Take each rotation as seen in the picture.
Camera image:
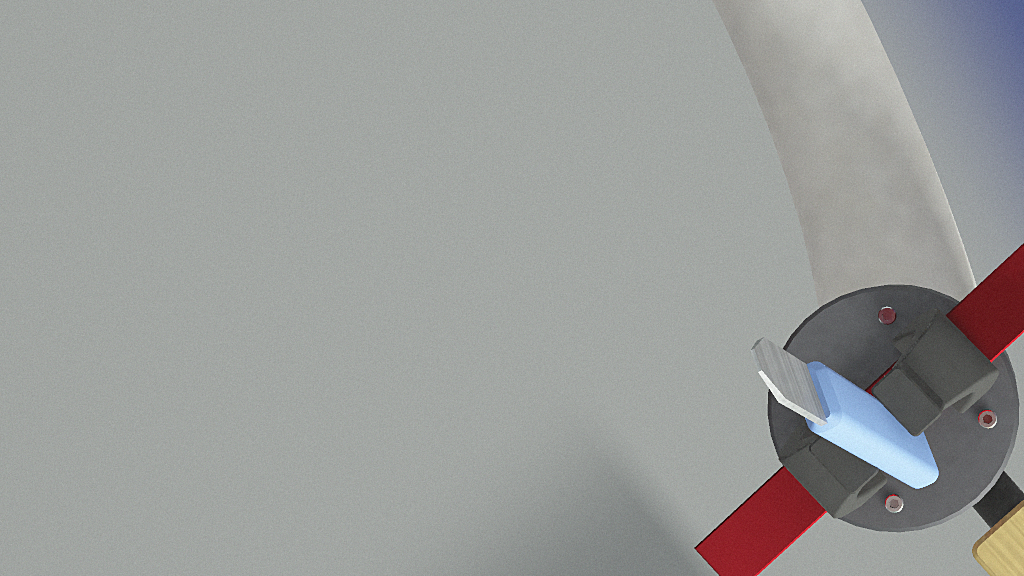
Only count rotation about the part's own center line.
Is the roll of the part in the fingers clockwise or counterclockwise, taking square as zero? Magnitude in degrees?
Clockwise, 20°
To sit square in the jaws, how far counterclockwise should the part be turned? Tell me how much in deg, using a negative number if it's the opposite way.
20
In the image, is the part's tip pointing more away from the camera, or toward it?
Toward
